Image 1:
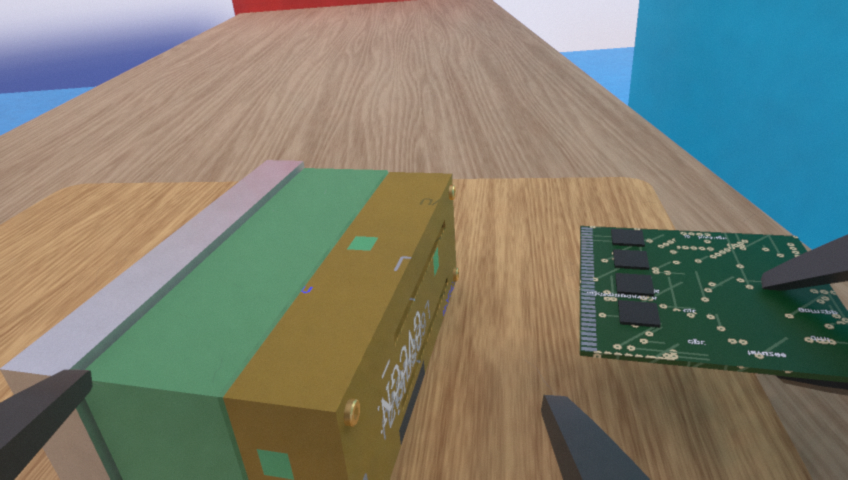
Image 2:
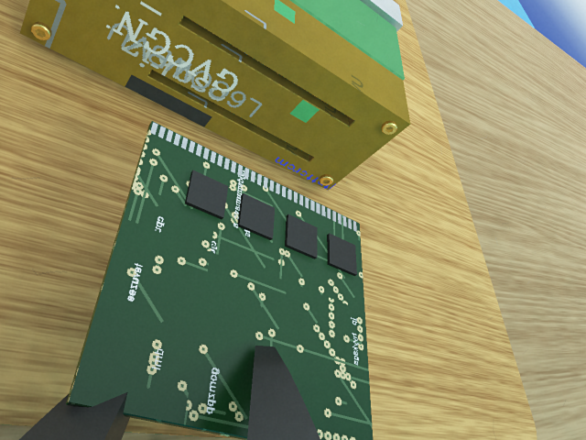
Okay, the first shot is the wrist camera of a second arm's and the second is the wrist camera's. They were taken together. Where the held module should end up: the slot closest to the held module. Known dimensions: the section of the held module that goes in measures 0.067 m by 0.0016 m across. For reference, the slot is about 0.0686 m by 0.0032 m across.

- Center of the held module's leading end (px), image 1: (579,279)
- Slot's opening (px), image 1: (423,272)
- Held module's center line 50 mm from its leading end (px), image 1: (768,292)
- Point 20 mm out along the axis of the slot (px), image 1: (486,277)
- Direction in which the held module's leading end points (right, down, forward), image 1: [-0.97, -0.06, 0.23]
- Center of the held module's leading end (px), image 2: (266,178)
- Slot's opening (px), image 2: (274,77)
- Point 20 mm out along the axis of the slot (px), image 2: (271,117)
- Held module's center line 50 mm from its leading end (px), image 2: (251,356)
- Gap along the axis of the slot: 47.8 mm
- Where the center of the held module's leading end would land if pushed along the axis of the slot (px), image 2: (274,70)
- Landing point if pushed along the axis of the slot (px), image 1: (422,269)

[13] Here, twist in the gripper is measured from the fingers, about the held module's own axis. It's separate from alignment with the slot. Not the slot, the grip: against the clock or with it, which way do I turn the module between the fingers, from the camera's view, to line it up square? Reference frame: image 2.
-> against

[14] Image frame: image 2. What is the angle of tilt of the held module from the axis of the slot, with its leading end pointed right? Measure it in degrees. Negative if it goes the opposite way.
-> 0

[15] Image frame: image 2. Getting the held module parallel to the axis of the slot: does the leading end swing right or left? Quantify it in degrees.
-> 0°

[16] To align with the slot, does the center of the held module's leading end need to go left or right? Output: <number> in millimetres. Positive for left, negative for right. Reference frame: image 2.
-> -0.2

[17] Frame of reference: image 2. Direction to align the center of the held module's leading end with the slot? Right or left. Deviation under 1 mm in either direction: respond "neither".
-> neither

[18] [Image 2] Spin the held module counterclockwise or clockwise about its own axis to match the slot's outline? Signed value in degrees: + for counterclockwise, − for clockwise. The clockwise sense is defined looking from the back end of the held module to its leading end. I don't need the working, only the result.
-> 0
